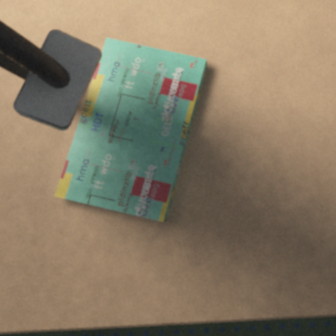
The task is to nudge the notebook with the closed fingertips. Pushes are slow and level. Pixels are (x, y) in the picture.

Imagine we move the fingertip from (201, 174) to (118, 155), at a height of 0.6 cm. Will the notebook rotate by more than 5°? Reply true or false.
true
